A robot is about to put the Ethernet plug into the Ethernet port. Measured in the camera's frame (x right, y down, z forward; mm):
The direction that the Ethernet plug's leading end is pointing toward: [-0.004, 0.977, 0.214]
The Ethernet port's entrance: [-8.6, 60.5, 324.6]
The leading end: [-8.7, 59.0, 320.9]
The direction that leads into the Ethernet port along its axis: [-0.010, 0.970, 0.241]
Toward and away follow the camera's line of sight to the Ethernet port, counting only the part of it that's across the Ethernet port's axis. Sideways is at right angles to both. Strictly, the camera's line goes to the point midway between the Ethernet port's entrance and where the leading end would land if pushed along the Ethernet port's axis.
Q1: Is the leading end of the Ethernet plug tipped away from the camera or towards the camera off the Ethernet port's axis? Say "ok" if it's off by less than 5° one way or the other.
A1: ok
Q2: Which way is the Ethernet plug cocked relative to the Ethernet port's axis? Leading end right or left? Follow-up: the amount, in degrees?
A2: 0°
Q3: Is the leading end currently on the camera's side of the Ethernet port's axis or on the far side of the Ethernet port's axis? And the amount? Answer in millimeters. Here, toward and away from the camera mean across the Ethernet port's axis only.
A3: Camera's side, 3.2 mm
